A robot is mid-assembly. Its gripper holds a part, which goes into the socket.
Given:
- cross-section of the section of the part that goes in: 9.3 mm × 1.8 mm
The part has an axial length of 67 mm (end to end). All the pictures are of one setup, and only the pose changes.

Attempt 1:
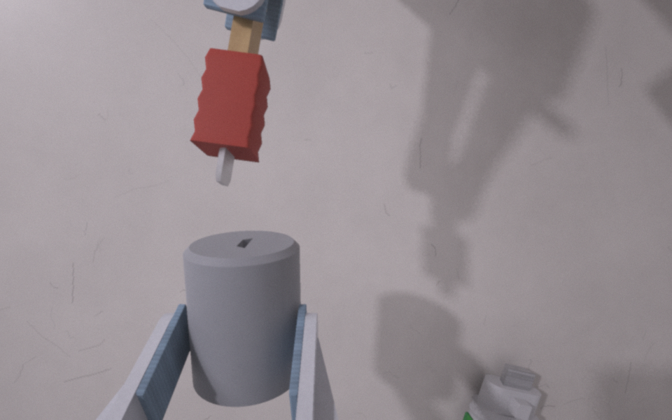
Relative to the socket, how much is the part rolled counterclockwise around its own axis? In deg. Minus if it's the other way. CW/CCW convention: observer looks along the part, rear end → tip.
1
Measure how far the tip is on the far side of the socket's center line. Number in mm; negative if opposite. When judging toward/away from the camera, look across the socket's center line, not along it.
-14.9
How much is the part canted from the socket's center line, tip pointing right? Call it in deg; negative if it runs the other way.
-12
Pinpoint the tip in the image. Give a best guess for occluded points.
(221, 183)
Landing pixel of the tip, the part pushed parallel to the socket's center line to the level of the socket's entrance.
(225, 258)

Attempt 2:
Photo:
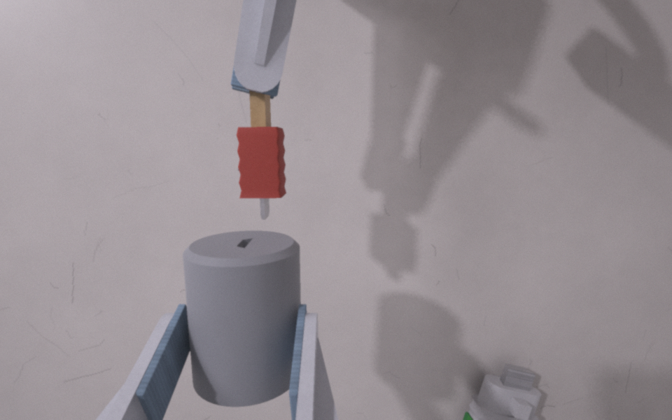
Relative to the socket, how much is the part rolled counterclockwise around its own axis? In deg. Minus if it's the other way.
0
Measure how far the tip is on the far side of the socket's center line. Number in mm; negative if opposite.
22.9
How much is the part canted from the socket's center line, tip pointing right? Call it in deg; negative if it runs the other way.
0
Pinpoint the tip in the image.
(265, 218)
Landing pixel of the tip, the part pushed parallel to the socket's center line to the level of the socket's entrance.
(265, 225)

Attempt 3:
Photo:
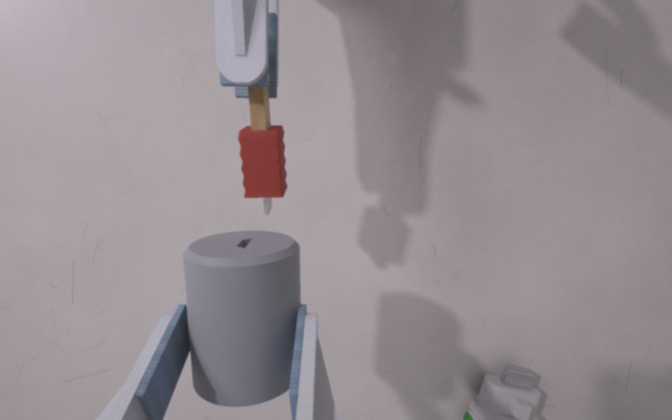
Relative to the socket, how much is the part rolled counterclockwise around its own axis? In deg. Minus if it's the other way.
0
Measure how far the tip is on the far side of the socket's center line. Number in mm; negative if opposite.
32.3
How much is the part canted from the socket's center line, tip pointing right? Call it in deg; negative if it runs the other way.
3
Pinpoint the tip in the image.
(268, 211)
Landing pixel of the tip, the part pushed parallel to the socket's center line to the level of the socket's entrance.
(268, 220)

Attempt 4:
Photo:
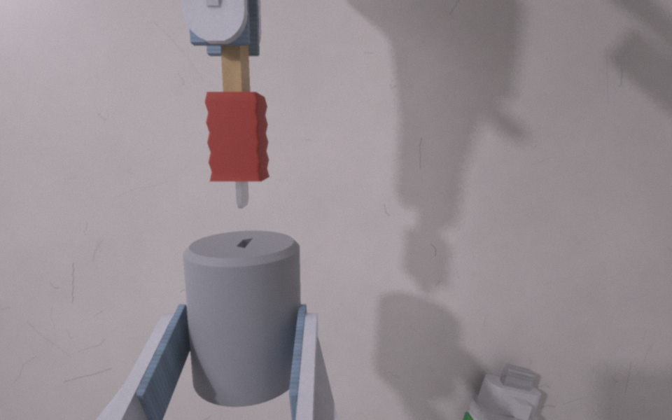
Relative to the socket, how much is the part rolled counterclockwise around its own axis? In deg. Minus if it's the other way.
0
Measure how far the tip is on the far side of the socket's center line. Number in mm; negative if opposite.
0.0
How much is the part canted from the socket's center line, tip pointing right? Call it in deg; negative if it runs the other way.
0
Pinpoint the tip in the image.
(242, 206)
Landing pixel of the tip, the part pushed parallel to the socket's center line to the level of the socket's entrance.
(244, 242)

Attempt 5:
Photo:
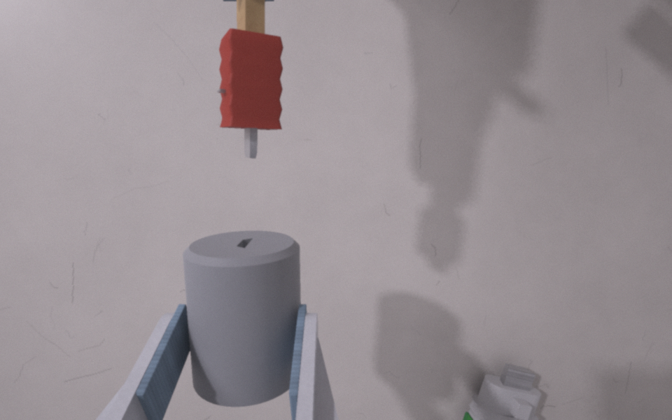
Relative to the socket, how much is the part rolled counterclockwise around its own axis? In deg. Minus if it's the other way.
26
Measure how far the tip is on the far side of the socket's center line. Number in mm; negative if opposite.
-2.8
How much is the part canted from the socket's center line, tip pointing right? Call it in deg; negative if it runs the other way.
-2
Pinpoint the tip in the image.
(250, 157)
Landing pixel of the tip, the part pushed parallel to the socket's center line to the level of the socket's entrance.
(253, 244)

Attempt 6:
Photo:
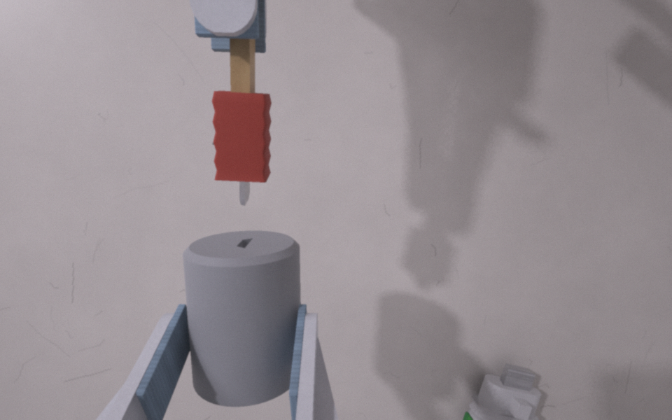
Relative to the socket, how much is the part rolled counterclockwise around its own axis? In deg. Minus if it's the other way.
4
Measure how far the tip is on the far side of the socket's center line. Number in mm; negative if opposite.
2.8
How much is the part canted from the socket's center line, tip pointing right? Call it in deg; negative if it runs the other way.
-2
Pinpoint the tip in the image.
(244, 202)
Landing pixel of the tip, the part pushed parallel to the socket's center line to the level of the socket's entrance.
(246, 240)

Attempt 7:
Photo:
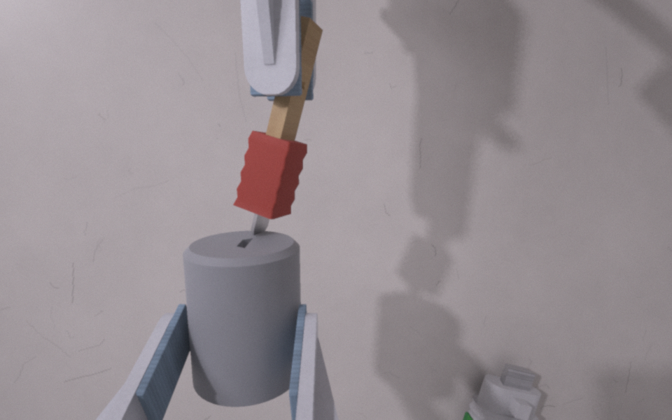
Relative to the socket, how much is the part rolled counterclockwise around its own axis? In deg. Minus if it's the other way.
-19
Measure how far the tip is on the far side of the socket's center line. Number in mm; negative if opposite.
9.9
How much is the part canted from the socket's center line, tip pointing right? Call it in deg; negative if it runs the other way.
-15
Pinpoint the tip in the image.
(257, 232)
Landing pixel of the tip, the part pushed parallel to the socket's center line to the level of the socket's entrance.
(257, 234)

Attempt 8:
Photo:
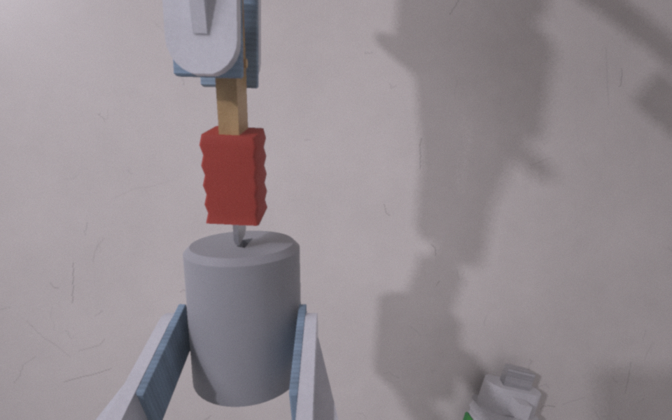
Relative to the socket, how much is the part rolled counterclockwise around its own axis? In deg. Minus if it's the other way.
0
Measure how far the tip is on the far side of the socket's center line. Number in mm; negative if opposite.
-2.5
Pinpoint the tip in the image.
(239, 240)
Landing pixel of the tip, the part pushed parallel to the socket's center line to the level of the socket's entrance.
(240, 245)
